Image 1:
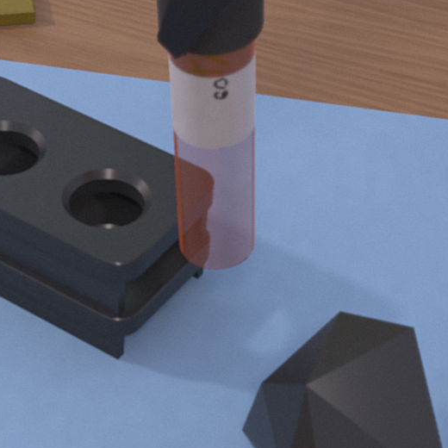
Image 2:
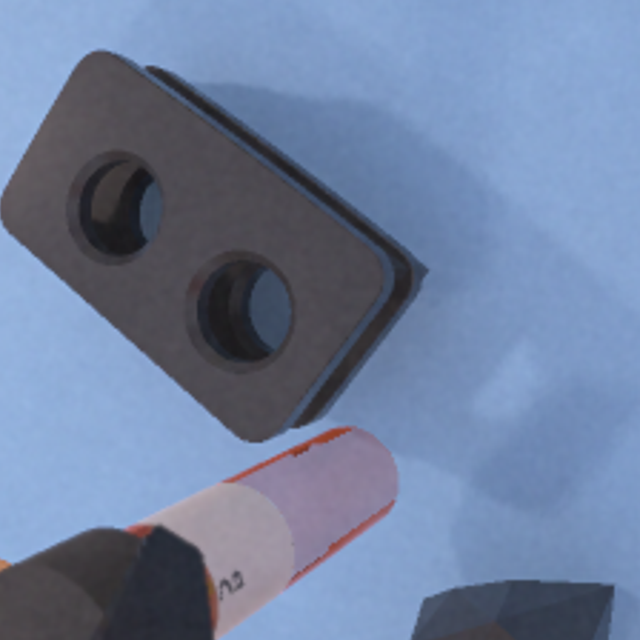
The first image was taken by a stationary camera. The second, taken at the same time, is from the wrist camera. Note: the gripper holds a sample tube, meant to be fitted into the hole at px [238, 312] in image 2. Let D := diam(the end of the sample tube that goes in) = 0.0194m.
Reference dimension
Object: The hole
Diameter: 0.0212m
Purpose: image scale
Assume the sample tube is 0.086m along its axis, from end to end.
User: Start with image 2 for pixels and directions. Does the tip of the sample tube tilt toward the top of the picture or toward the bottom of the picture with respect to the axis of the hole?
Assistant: Up

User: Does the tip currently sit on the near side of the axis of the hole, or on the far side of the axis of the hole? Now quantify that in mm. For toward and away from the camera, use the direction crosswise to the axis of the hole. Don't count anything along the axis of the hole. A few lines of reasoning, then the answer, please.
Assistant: Image 2: tip at [352, 476], hole at [238, 312]
Image 1: tip at [217, 244], hole at [106, 197]
Let g be the gap along the axis, d the offset away from image 2's camera, and s the offset downward in image 2
s ≈ 36.6 mm
In image 2 it looks -18.5 mm out along the axis: 0.44 g + 0.88 d - 0.19 s = -18.5
In image 1 it looks -11.9 mm out along the axis: 0.76 g - 0.21 d - 0.62 s = -11.9
Solving: g = 9.3 mm, d = -17.8 mm
Answer: 17.8 mm to the near side

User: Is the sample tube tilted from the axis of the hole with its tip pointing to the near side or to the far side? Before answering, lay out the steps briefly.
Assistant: Tip at [352, 476]
50 mm back along its center line: [211, 561]
If it were straight, that would be at [235, 542]
The difference has a component of 30.0 px to the far side
At about 6.08 px/mm, that's 30.0 / 6.08 = 4.9 mm
Its tail end leans asin(4.9 / 50) = 6° that way, so its tip points to the near side
Answer: Near side
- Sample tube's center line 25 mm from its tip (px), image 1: [215, 174]
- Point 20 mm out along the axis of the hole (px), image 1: [107, 140]
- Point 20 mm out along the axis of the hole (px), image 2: [191, 316]
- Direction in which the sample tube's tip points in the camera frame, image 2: [0.49, -0.28, 0.83]
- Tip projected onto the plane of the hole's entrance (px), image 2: [368, 467]
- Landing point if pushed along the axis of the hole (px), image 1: [215, 270]

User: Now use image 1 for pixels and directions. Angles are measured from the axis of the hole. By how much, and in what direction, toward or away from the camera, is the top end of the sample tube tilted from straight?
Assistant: 4° toward the camera

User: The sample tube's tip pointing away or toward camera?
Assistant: away
